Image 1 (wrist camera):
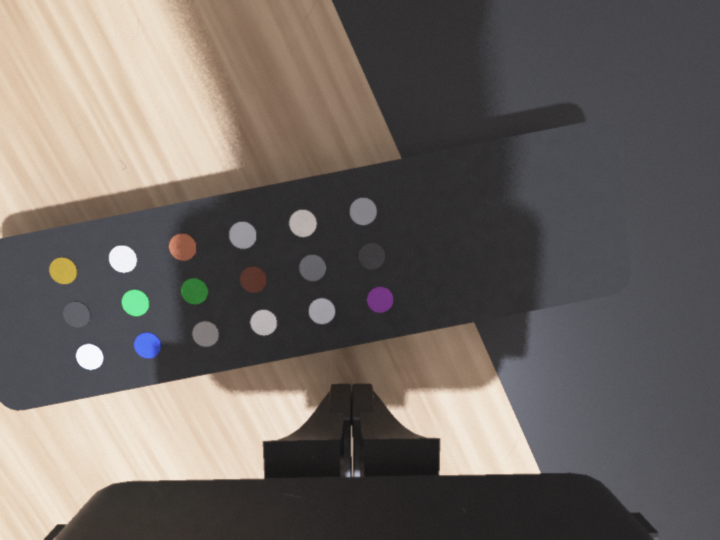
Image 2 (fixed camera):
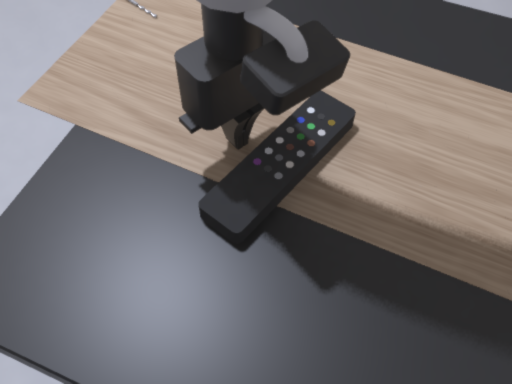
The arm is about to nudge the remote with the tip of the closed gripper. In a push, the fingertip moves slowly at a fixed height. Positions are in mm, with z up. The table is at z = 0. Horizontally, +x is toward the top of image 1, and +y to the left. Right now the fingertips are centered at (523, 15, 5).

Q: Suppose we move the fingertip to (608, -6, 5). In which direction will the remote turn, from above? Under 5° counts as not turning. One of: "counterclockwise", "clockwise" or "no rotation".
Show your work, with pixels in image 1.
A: The push goes from (351, 412) to (426, 133).
In image 1, it goes mostly up.
The center of mass is at (301, 265).
The push's line passes right of the center of mass.
Pushing up, right of the center of mass, turns it counterclockwise.
Answer: counterclockwise

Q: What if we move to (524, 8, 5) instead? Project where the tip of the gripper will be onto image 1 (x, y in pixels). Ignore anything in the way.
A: (376, 409)

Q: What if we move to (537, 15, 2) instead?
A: (351, 367)
